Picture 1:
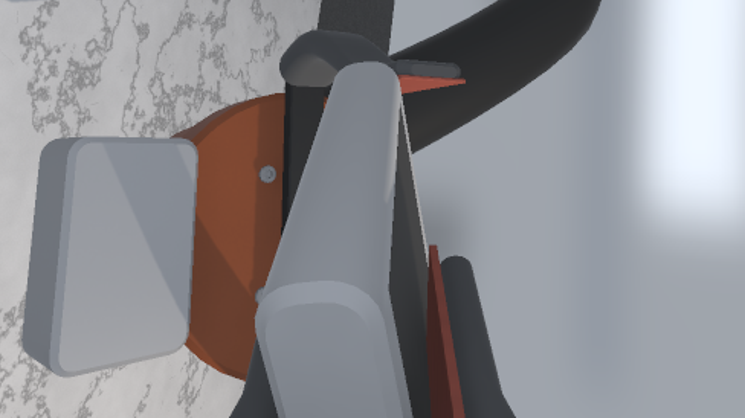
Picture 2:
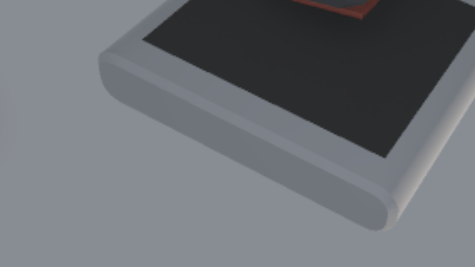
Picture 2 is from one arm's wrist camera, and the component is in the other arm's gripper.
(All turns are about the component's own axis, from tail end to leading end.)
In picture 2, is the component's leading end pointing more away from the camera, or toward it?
toward
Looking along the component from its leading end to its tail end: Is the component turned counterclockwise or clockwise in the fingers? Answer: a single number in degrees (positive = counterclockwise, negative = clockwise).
-10
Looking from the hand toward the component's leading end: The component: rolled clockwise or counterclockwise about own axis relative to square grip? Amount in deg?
counterclockwise, 10°
